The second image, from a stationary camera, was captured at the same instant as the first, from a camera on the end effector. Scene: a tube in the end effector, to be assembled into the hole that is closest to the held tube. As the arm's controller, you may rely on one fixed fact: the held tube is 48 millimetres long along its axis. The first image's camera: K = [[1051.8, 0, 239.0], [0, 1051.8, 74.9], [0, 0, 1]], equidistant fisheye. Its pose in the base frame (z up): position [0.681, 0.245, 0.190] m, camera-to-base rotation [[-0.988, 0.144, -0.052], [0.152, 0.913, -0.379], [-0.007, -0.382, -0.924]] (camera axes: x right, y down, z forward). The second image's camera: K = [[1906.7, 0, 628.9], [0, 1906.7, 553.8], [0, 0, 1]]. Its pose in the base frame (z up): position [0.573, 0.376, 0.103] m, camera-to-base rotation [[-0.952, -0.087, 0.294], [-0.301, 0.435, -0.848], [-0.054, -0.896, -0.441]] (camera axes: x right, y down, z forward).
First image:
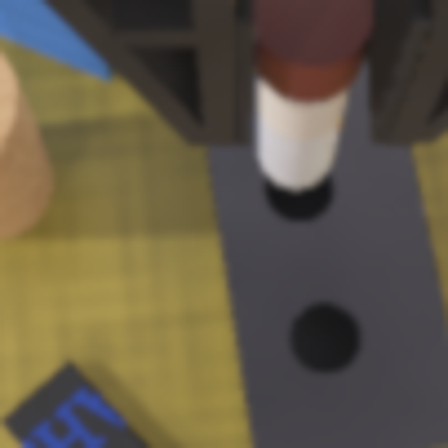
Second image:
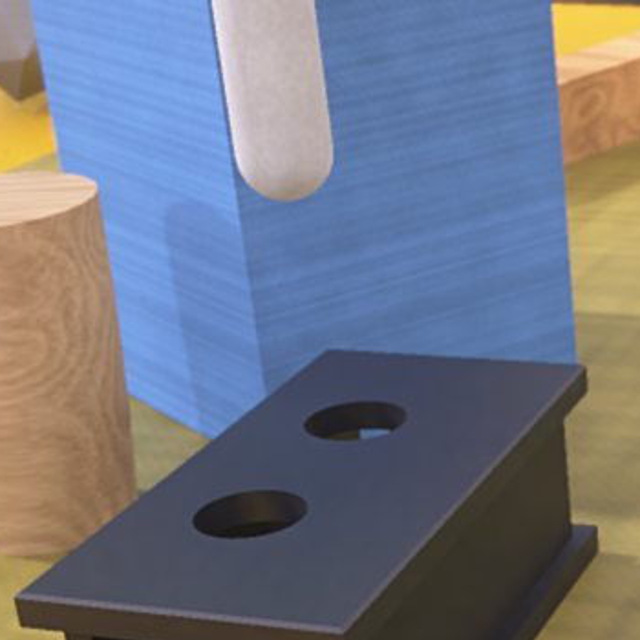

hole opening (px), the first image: [299, 188]
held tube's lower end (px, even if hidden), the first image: [295, 161]
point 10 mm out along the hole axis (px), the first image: [302, 170]
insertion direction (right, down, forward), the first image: [0.01, 0.38, 0.92]
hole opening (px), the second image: [355, 420]
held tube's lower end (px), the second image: [290, 198]
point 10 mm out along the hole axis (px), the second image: [345, 335]
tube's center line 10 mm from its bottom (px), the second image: [277, 102]
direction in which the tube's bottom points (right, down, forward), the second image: [0.06, 0.90, 0.44]
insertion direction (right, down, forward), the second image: [0.05, 0.90, 0.44]
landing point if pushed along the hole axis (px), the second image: [322, 430]
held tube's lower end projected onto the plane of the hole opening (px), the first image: [288, 210]
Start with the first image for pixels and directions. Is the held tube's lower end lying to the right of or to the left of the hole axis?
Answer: left
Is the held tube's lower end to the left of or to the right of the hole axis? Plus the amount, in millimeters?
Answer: 1.3 mm left
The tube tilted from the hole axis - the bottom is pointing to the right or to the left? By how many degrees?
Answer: 0.4° right
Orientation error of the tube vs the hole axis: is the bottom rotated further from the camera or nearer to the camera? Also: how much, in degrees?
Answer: 0.0°
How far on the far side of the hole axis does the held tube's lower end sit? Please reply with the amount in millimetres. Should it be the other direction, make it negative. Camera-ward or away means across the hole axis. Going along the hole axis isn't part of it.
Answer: -4.0
